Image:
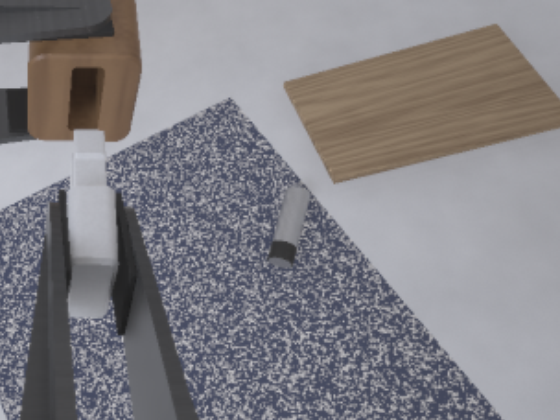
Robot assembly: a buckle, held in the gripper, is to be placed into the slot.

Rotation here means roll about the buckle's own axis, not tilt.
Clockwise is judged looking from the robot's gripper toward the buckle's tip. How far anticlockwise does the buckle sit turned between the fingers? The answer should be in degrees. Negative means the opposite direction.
3.3
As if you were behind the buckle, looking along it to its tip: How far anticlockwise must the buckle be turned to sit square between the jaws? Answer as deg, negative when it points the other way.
-3.3
